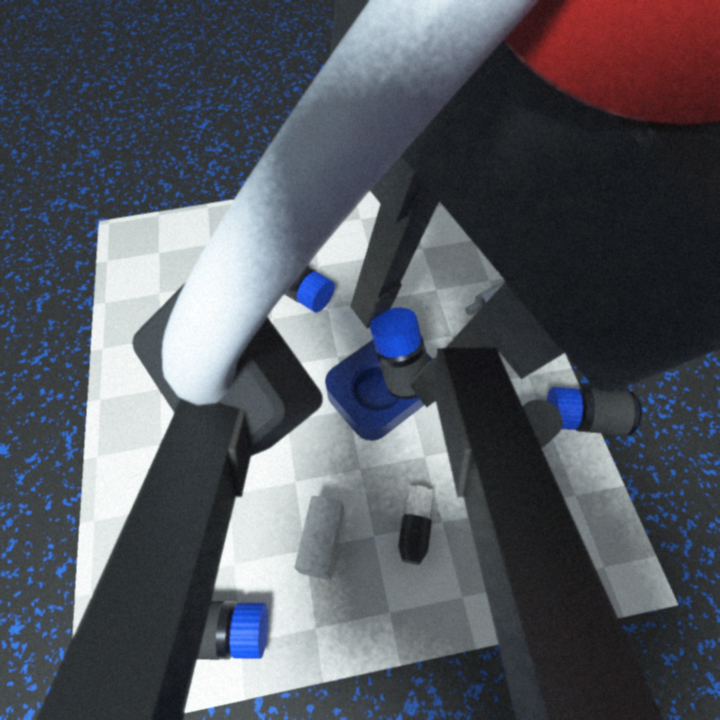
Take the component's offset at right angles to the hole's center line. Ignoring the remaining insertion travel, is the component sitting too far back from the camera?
No.

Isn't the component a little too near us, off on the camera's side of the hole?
Yes

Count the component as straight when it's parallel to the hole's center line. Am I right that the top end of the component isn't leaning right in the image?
Yes

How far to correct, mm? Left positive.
17 mm

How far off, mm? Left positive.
-17 mm

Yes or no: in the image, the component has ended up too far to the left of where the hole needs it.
No

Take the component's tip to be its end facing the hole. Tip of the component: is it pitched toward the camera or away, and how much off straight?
Toward, 18°

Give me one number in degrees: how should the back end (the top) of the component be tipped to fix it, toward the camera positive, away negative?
+18°
